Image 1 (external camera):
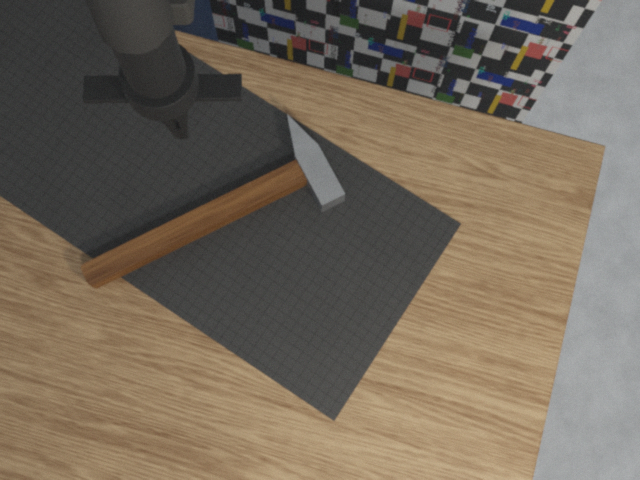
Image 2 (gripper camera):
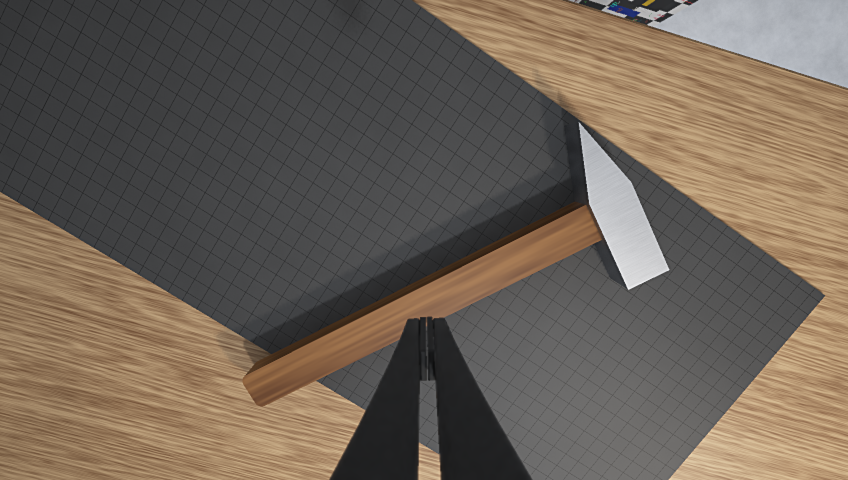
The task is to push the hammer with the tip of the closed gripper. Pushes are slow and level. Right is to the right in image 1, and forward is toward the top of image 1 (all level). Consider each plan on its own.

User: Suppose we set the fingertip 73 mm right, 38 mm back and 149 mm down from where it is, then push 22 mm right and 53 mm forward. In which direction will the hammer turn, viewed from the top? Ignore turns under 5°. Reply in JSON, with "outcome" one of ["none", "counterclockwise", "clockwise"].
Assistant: {"outcome": "clockwise"}

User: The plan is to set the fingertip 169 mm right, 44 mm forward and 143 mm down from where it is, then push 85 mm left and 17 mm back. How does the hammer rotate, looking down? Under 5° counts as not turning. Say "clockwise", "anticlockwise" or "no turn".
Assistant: anticlockwise

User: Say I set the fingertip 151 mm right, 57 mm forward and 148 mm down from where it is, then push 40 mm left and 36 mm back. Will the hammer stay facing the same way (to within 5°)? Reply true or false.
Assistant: true

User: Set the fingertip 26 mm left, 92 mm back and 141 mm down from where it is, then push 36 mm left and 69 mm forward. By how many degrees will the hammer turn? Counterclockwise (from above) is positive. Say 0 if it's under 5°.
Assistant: -19

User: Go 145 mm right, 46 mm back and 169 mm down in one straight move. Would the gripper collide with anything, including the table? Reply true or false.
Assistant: true

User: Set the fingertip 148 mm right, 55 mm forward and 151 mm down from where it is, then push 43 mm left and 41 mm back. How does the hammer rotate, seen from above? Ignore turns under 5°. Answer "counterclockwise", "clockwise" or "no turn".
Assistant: no turn

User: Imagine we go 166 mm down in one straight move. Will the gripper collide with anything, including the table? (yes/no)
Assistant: yes
